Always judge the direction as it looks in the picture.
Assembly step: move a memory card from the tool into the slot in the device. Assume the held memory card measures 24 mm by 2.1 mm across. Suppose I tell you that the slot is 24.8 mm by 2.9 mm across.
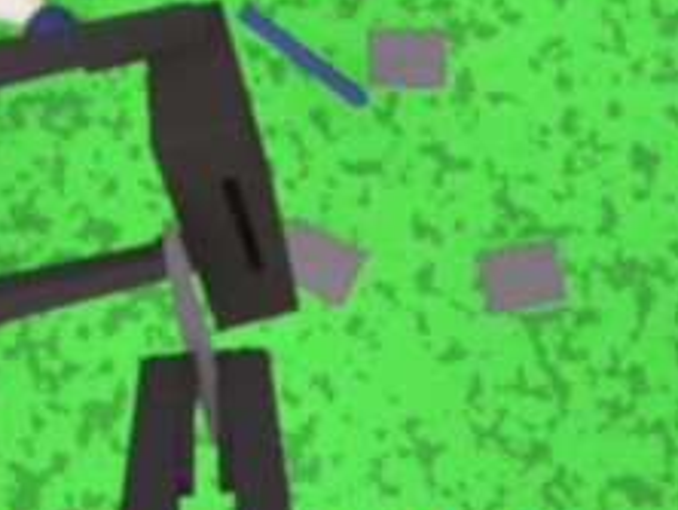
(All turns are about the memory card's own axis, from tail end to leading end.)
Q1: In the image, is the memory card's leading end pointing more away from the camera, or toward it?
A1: Away
